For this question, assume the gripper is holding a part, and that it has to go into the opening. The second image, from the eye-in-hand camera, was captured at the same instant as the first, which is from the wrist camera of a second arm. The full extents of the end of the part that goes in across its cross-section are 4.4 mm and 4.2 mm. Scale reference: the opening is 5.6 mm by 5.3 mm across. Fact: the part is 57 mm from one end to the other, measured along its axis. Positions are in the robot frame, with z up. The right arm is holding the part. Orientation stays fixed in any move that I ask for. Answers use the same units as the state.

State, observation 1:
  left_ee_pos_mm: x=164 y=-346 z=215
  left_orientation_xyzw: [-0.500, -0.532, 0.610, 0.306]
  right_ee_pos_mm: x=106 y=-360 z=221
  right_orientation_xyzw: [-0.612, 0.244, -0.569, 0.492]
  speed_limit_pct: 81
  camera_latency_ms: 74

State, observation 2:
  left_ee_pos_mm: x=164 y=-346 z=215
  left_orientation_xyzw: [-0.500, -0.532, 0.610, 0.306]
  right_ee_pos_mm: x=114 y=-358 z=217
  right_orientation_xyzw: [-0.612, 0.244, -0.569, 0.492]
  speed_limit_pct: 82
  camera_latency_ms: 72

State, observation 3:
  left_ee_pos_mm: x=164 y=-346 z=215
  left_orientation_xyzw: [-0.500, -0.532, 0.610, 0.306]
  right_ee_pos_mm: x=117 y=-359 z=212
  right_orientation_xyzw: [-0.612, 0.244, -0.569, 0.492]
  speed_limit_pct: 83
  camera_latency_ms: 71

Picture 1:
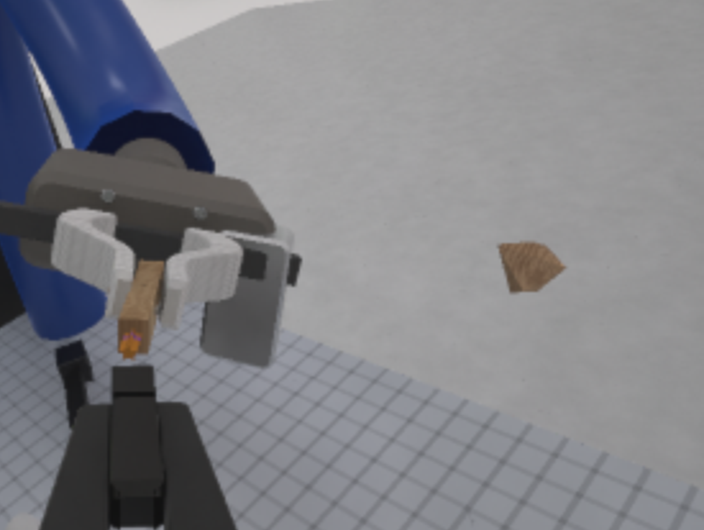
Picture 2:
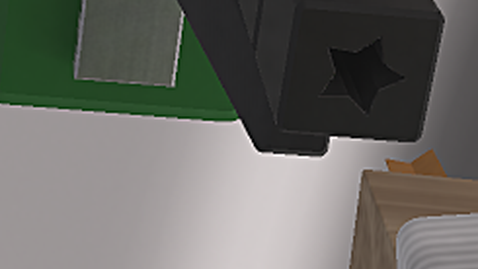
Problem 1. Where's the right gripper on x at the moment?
117
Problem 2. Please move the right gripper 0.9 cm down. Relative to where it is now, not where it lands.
x=0 y=0 z=-9
